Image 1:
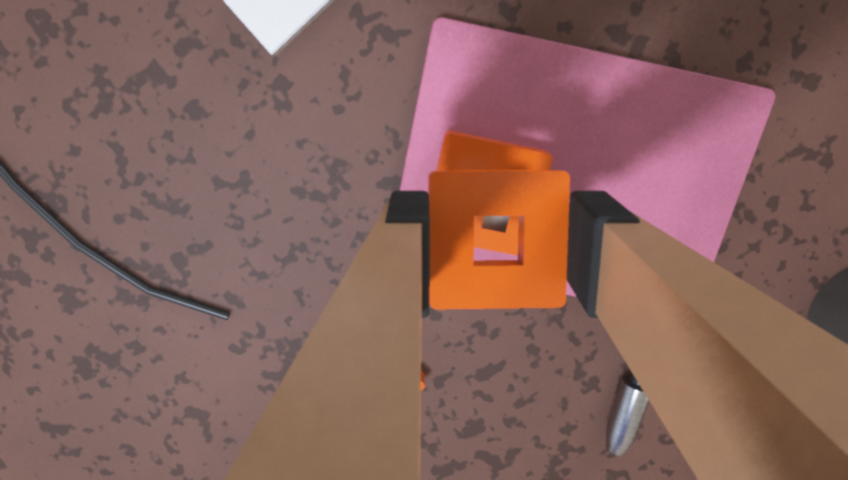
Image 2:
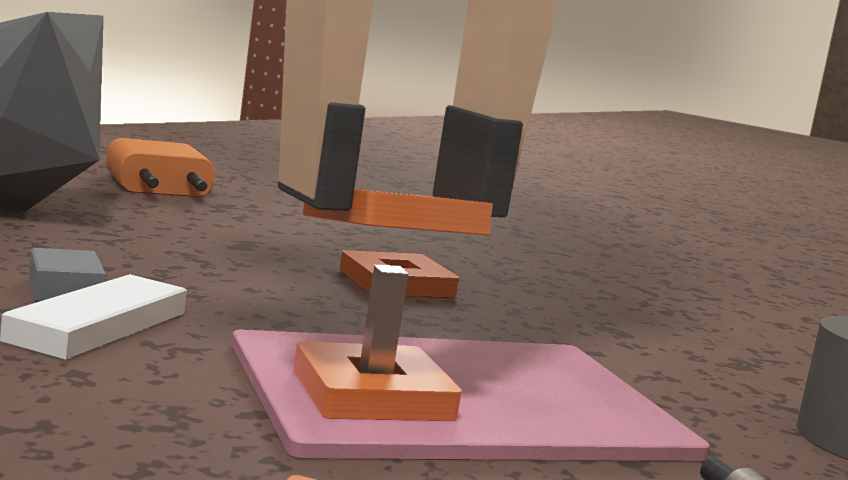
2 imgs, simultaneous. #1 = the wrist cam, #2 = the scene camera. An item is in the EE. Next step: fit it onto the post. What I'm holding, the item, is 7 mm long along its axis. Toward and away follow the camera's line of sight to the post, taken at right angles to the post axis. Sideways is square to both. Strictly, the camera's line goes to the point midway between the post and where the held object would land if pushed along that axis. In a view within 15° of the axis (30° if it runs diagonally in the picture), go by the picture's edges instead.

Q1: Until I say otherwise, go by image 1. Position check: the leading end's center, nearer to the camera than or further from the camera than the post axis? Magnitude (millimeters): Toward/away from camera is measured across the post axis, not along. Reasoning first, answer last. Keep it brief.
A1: Image 1: leading end at x=494, y=236, post at x=496, y=219
Image 2: leading end at x=394, y=225, post at x=391, y=269
Let g be the gap along the axis, d the offset away from image 1's camera, and s the offset to the right in image 1
s ≈ -2.0 mm
In image 1 it looks 3.5 mm out along the axis: 0.3 g + 0.95 d + 0.02 s = 3.5
In image 2 it looks 9.4 mm out along the axis: 0.97 g - 0.14 d + 0.18 s = 9.4
Solving: g = 10.1 mm, d = 0.5 mm
Answer: further, 0.5 mm

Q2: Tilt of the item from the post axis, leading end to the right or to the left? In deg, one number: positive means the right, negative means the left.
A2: -6

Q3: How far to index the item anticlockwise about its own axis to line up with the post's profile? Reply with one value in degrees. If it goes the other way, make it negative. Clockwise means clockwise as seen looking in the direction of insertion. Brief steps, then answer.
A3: Across its leading end, its midline runs from x=493, y=300 to x=495, y=169
Matched to the post, that would run from x=480, y=299 to x=508, y=171
So it's rolled about 12° anticlockwise
Answer: -12

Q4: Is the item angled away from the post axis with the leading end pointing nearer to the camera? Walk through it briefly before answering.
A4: If it were straight, the item would be seen about 19° from end-on
It's seen about 12° from end-on
Its tail end leans 19 - 12 = 7° nearer to the camera, so its leading end points further from the camera
Answer: no

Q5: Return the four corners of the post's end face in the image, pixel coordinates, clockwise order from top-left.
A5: x=487, y=205, x=511, y=209, x=505, y=233, x=481, y=228

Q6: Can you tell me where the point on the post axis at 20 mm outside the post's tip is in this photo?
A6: x=507, y=245

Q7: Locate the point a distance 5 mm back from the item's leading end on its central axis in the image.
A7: x=497, y=239

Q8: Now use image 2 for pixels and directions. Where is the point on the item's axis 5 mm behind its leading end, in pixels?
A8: x=396, y=201

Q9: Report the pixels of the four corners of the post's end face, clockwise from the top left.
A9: x=374, y=264, x=400, y=266, x=408, y=273, x=382, y=271

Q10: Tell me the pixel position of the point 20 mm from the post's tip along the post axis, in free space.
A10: x=404, y=179

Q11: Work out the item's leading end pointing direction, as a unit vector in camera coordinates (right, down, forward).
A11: [-0.10, 0.99, 0.04]

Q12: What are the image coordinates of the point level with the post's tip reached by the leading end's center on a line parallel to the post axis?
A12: x=387, y=270

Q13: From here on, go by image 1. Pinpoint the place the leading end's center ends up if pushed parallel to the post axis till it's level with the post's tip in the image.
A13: x=489, y=223
